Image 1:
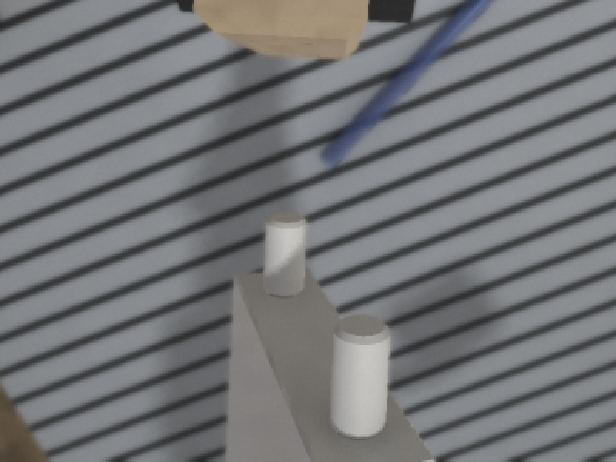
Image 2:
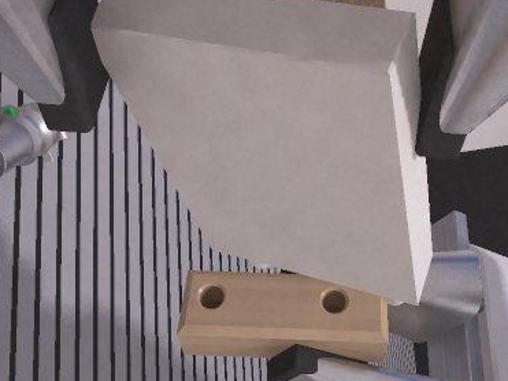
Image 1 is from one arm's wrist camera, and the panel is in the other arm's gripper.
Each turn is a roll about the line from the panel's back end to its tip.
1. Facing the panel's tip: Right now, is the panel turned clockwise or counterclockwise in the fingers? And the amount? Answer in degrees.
counterclockwise, 18°
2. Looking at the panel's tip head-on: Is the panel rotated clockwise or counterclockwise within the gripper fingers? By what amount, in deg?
counterclockwise, 18°
